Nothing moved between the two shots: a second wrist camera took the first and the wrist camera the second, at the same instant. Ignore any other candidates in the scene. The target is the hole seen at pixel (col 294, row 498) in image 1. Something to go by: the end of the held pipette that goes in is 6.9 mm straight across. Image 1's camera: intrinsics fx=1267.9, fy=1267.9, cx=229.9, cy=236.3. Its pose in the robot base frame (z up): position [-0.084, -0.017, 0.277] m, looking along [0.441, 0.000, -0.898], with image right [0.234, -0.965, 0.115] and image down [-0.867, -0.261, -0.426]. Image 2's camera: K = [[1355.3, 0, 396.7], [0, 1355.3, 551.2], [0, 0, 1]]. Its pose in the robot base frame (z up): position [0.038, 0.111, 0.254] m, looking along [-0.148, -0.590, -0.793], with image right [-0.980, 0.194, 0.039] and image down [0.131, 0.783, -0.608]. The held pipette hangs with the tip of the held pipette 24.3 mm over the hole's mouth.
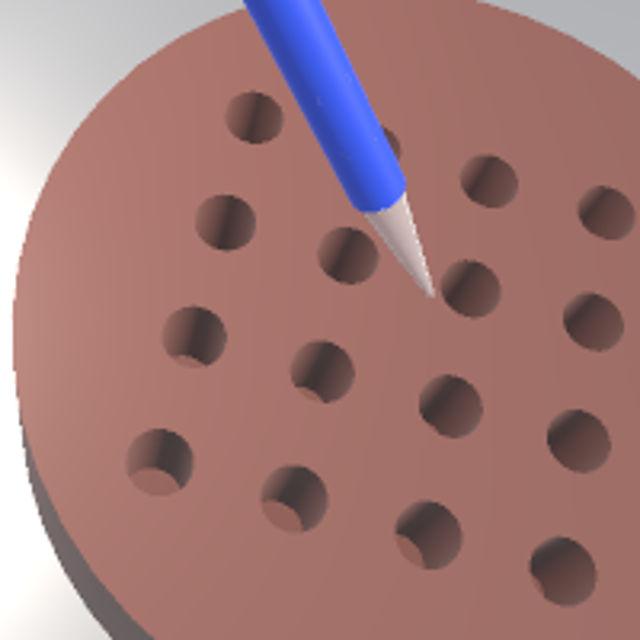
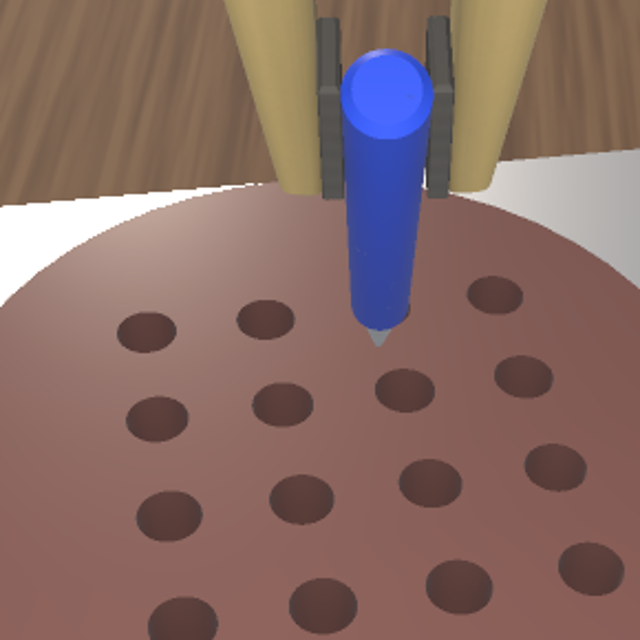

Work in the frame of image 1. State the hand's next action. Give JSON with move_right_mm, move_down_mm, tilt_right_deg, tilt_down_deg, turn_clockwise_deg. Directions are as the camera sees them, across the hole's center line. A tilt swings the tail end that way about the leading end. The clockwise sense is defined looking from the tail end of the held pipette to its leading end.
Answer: {"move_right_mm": -18.2, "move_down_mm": 27.2, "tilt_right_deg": 30, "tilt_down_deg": 14, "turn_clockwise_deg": 0}
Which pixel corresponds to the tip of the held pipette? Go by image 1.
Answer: (429, 293)
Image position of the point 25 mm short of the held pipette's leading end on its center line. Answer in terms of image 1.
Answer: (379, 194)
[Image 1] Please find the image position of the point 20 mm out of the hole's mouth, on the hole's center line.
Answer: (315, 466)
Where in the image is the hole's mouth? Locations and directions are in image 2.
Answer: (555, 467)
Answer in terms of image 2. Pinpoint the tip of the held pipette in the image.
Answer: (378, 342)
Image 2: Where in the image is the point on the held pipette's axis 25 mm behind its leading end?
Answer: (379, 304)
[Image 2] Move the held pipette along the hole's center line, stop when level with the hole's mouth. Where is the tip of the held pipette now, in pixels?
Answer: (374, 441)
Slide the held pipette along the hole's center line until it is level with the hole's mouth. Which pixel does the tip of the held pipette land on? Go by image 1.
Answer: (394, 347)
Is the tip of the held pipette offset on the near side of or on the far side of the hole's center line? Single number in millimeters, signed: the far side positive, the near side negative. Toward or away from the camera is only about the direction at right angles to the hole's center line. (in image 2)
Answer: +1.3
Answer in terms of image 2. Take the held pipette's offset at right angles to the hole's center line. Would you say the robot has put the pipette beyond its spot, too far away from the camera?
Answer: Yes
